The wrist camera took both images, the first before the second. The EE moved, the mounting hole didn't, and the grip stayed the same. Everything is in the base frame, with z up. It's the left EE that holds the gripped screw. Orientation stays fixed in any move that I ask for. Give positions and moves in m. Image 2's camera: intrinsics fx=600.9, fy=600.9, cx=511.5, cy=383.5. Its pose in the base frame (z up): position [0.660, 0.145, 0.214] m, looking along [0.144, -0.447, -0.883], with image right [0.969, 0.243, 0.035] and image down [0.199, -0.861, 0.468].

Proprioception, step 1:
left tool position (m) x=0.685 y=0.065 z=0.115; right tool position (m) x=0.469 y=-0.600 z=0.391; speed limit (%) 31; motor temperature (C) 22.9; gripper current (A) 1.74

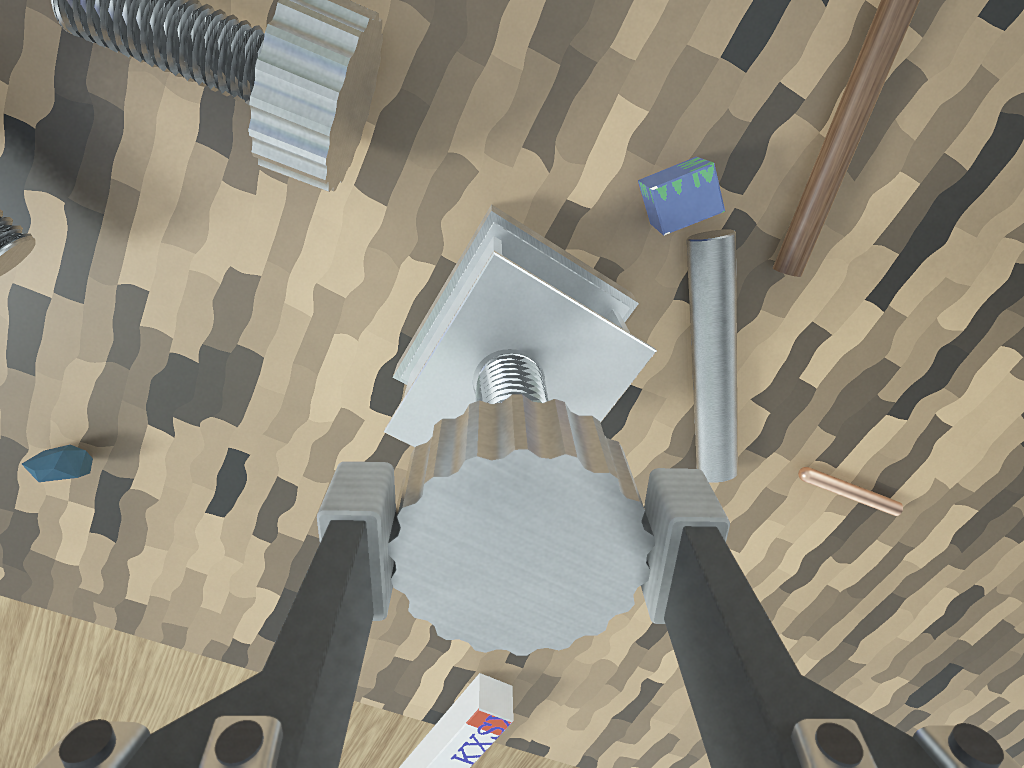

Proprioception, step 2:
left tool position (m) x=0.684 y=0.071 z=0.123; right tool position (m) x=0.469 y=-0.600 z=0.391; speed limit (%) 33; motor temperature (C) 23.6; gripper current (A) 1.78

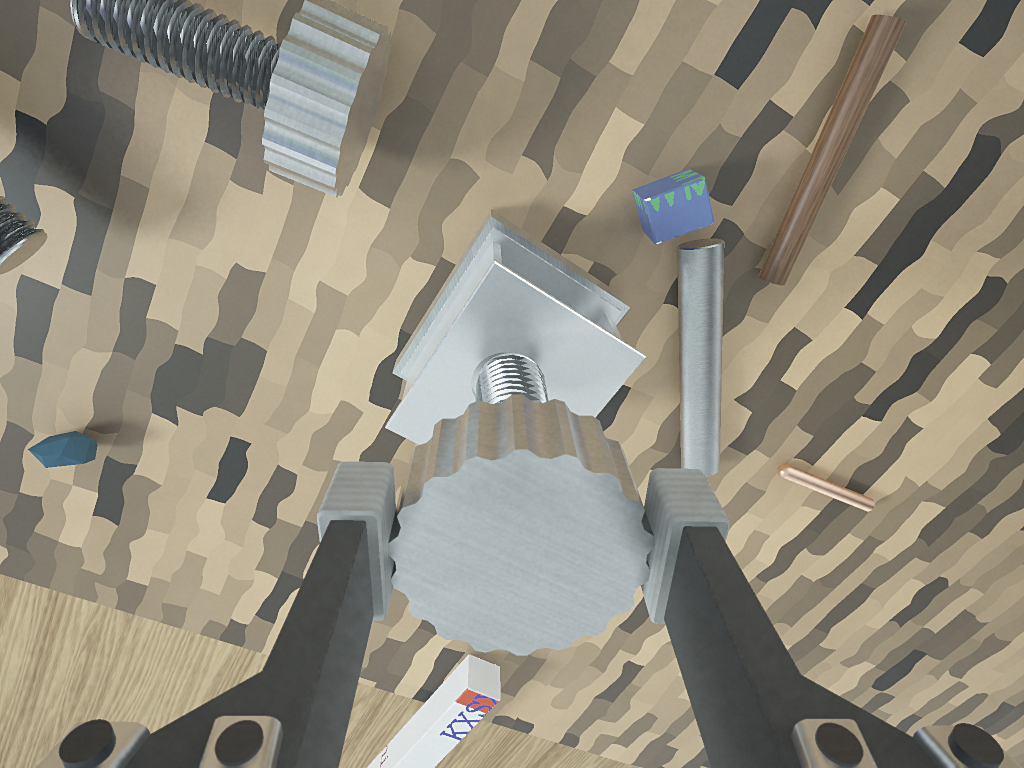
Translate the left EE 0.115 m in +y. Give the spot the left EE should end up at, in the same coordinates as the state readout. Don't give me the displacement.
x=0.684 y=0.186 z=0.123
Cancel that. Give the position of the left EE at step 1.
x=0.685 y=0.065 z=0.115
